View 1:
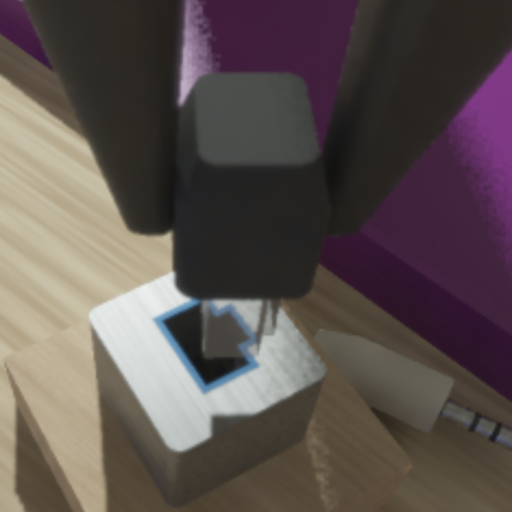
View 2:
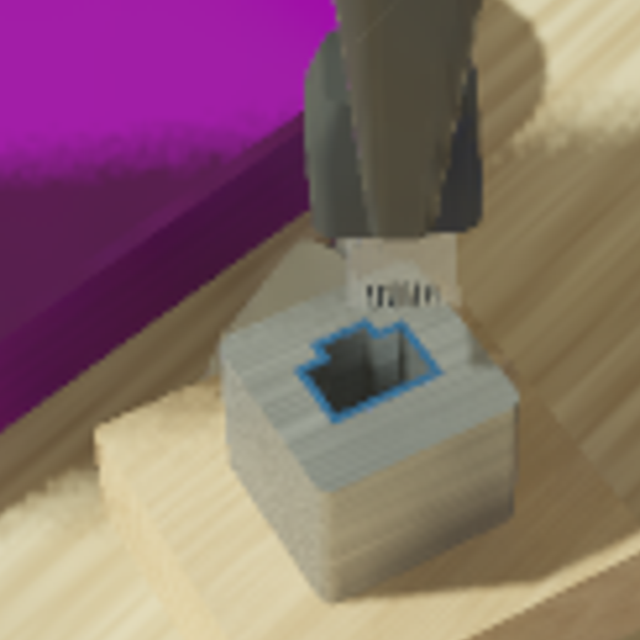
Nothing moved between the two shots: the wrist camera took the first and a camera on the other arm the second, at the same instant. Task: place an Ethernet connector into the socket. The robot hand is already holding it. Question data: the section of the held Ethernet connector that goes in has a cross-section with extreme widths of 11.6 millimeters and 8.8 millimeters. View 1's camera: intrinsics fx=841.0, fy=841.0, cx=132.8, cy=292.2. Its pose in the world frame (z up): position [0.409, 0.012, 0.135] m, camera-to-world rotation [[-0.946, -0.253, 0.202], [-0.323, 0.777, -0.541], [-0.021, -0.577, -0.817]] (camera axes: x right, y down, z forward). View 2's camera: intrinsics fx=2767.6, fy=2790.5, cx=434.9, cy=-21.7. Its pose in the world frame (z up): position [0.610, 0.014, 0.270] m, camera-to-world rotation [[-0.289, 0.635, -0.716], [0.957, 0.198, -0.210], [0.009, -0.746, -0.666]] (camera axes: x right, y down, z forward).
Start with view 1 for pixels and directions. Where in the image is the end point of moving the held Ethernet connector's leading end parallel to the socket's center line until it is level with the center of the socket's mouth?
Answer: (221, 366)
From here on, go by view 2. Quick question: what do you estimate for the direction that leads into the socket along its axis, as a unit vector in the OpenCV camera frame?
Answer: [-0.01, 0.75, 0.67]
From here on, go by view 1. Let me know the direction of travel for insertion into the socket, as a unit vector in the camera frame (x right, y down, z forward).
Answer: [0.02, 0.58, 0.82]
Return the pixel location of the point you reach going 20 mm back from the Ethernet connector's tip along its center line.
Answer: (242, 209)
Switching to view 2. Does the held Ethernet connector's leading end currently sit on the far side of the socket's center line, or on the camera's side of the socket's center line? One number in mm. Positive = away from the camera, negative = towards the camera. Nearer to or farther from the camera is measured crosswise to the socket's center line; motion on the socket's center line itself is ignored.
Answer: 2.1
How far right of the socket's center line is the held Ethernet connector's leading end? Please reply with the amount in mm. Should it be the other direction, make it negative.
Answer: 3.9
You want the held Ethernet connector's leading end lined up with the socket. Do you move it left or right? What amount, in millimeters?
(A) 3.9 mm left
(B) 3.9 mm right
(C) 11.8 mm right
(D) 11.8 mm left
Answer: A
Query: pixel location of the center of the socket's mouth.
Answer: (368, 371)
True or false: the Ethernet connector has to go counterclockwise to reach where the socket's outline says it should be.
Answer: True.
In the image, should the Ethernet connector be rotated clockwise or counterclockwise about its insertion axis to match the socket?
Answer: counterclockwise
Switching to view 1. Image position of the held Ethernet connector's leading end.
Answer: (227, 320)
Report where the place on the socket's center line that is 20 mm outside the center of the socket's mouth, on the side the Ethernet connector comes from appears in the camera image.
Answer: (213, 253)
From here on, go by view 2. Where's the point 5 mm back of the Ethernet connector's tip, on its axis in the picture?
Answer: (401, 254)
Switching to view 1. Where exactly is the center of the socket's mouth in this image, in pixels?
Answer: (204, 341)
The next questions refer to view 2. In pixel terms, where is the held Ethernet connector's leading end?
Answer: (403, 286)
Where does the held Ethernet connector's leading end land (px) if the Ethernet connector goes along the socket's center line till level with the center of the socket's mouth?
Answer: (403, 356)
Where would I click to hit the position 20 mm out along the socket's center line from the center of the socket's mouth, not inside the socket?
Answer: (367, 246)
